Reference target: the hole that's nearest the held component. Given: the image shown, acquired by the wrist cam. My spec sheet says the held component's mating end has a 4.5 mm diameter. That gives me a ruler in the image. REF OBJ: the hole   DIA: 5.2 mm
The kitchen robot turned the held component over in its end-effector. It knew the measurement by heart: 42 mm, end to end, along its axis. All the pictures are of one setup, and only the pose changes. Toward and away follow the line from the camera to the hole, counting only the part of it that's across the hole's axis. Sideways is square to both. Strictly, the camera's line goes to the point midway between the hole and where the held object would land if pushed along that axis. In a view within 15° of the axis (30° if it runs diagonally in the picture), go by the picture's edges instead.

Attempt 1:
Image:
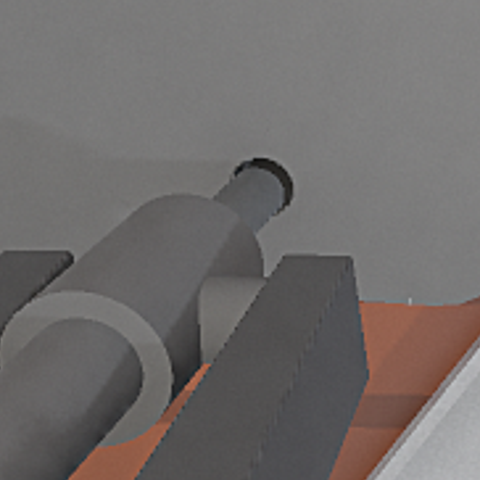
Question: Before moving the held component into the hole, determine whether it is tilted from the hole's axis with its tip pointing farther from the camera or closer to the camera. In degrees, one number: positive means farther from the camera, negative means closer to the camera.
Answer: 0

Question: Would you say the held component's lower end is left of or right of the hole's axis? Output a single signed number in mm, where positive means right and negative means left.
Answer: 0
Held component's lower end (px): (258, 191)
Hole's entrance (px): (261, 187)

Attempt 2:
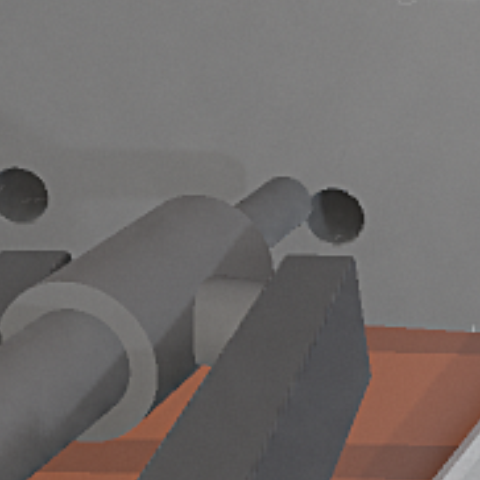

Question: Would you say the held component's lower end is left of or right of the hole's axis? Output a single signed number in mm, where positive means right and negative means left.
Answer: -4
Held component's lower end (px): (287, 200)
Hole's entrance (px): (333, 217)

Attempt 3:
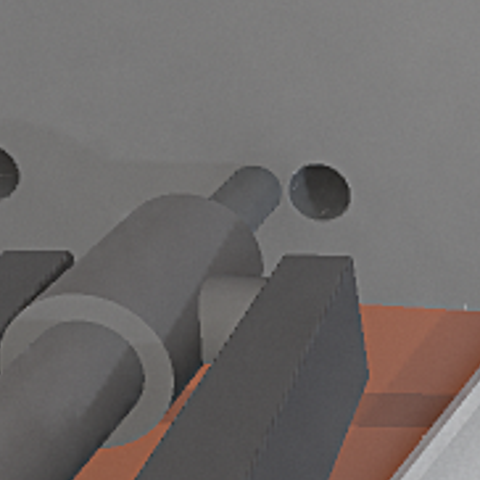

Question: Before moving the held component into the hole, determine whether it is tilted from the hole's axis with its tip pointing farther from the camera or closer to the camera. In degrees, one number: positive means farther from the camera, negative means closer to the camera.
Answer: 0

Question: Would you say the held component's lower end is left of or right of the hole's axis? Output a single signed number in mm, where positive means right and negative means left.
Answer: -4
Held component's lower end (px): (255, 189)
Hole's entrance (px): (318, 193)

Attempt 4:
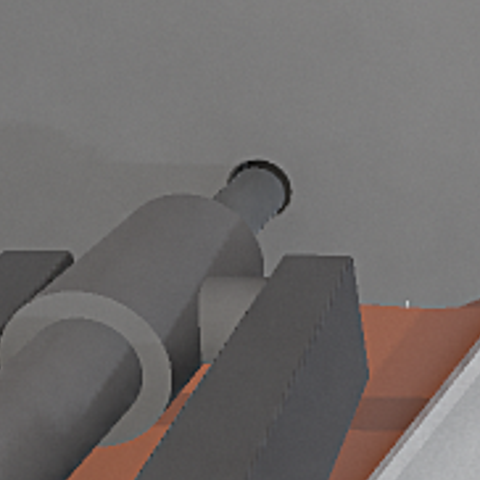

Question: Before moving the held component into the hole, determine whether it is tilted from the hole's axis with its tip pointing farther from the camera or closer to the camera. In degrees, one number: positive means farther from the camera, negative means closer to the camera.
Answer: 0

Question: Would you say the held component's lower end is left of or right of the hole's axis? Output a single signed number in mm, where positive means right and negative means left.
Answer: 0
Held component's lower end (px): (258, 191)
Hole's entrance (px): (259, 189)

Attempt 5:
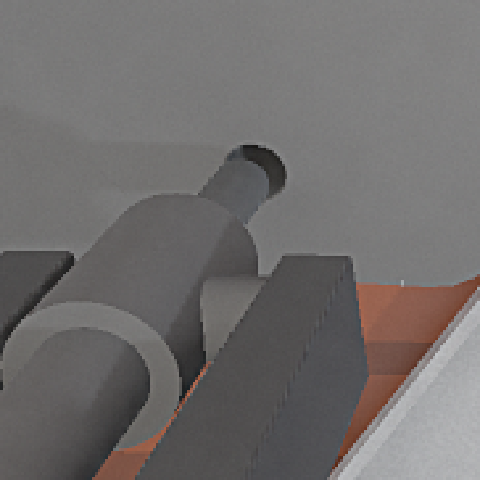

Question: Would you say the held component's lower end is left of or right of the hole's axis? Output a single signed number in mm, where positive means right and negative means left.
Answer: 0
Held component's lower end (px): (242, 182)
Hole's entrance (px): (254, 172)

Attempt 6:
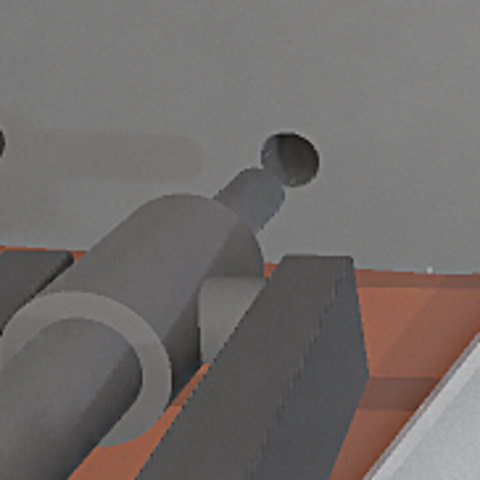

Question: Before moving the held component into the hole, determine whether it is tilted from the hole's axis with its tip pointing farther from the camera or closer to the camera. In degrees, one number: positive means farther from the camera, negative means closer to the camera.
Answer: 0

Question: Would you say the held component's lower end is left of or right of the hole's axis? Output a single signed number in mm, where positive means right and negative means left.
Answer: 0
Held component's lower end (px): (258, 191)
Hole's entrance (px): (289, 160)

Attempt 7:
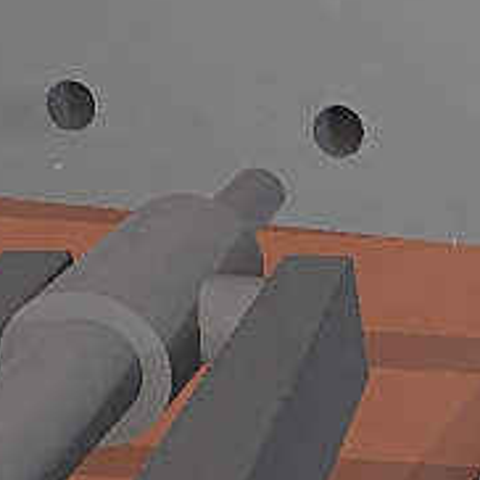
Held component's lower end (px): (258, 191)
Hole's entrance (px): (337, 131)

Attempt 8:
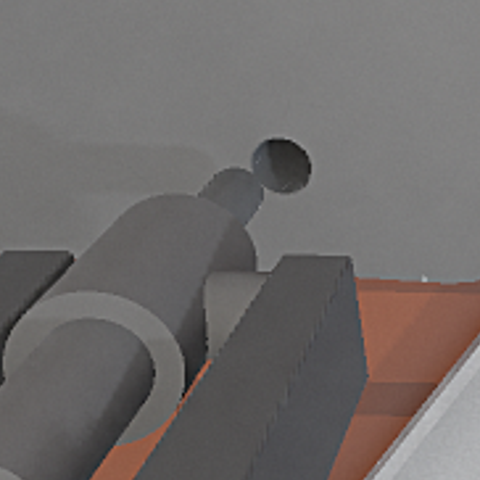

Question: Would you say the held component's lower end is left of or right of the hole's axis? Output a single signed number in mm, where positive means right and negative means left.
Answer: -1
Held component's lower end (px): (237, 191)
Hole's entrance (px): (280, 167)
